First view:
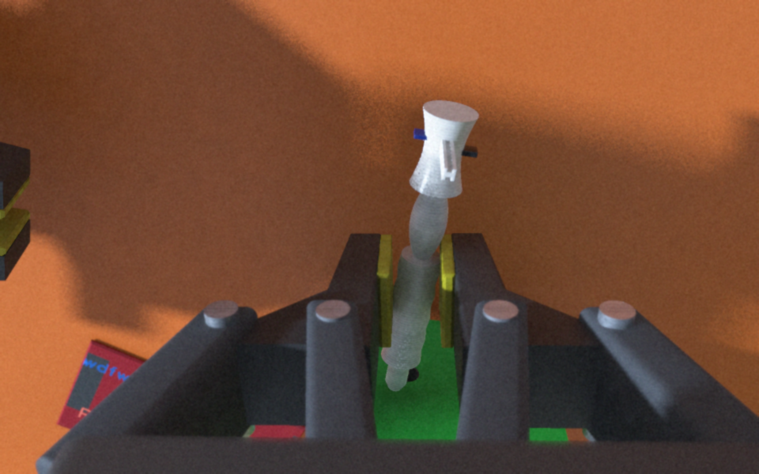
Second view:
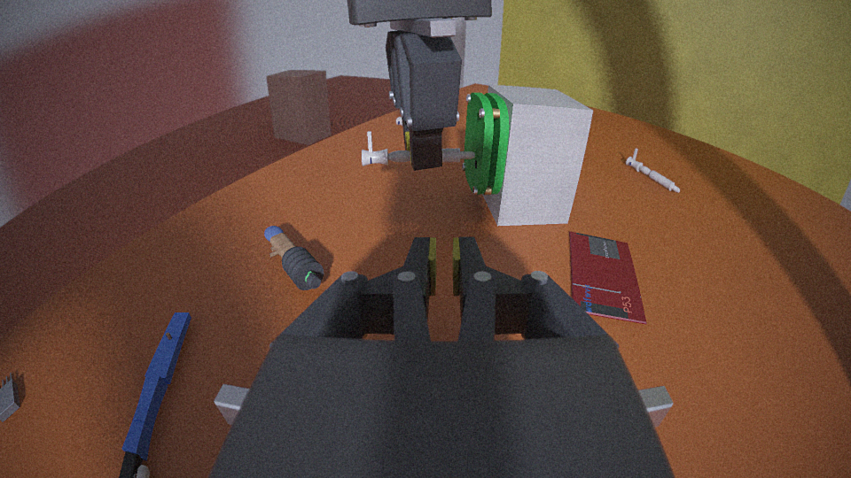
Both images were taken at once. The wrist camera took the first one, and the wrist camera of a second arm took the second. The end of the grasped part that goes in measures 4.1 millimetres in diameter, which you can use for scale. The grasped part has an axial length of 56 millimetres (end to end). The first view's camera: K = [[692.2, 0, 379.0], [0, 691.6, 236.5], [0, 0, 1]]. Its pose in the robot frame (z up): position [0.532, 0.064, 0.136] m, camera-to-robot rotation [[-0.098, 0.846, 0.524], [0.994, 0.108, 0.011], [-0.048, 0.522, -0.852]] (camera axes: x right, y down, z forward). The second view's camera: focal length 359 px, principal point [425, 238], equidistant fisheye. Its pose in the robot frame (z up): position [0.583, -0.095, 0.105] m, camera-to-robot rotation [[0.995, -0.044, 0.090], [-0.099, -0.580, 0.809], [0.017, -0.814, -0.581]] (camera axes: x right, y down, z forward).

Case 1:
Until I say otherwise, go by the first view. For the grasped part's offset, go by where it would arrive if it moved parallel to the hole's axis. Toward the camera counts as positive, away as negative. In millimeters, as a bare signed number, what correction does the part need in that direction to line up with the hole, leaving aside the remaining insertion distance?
-6.4
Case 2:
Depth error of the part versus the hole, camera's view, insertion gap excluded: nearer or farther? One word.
nearer
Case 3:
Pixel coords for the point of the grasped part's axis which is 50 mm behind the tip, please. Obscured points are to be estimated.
[443, 149]
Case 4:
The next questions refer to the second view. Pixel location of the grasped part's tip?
[474, 155]
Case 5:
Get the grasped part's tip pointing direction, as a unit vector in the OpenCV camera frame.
[1.00, -0.03, 0.05]
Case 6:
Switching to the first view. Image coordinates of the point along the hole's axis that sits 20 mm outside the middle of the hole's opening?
[419, 293]
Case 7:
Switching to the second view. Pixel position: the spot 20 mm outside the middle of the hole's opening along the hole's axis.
[437, 164]
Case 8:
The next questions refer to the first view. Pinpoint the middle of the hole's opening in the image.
[406, 373]
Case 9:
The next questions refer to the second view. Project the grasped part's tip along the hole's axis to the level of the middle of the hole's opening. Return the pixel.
[477, 155]
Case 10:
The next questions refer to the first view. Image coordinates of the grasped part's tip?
[394, 386]
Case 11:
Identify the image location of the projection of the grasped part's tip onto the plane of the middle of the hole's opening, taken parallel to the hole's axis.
[393, 393]
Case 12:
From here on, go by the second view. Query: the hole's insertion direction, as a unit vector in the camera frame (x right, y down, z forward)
[0.99, -0.04, 0.09]
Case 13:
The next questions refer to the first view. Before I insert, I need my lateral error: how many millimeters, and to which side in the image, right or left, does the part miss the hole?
2.0 mm, left
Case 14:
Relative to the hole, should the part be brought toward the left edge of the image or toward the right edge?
It should be brought toward the right edge.
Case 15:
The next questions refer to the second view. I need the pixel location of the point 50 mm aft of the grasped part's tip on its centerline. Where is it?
[375, 157]
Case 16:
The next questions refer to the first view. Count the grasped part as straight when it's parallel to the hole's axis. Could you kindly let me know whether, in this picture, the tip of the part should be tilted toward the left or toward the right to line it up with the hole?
The tip should be tilted toward the right.
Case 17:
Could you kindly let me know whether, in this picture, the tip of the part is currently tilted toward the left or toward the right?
The tip is tilted toward the left.
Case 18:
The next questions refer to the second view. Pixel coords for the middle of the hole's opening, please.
[475, 164]
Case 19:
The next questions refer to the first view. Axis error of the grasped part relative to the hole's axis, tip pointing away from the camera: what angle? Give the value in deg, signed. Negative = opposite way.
-1
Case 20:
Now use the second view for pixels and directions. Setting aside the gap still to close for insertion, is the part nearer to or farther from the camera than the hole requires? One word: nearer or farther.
nearer
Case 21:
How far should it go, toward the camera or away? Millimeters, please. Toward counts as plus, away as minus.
-4.8 mm
